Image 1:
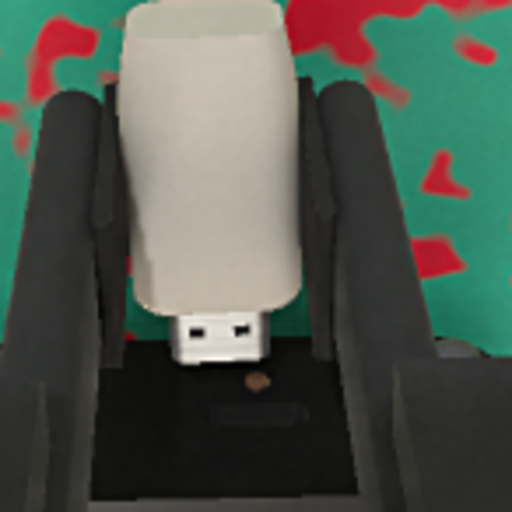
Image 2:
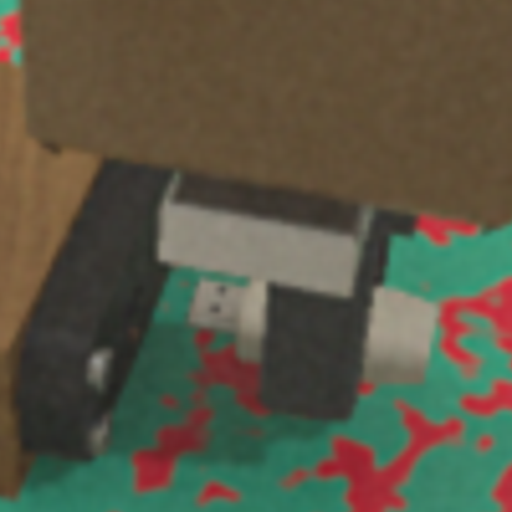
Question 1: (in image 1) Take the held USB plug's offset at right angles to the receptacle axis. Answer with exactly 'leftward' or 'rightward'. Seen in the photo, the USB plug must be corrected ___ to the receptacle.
rightward
